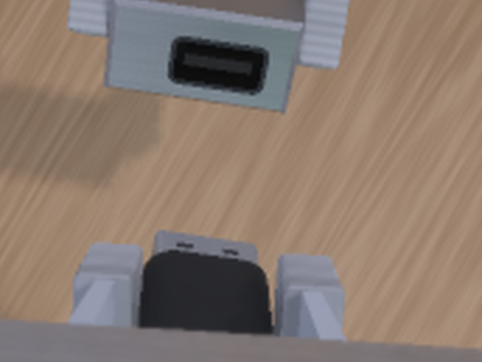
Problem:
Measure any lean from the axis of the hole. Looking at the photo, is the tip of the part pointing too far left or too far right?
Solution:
It's pointing too far left.
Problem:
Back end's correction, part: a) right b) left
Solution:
b
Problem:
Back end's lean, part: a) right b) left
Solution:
a
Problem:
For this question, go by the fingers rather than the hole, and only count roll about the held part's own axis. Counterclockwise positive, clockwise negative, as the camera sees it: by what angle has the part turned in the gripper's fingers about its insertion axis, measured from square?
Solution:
-9°
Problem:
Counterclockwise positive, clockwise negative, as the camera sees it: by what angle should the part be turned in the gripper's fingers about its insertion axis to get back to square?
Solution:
9°
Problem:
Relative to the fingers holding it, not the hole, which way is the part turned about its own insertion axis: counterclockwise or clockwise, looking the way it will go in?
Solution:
Clockwise
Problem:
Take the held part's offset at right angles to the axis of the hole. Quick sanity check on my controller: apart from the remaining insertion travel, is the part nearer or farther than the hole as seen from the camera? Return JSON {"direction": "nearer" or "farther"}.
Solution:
{"direction": "farther"}
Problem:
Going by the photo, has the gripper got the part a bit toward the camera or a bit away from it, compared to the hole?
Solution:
A bit away from the camera, 9 mm.
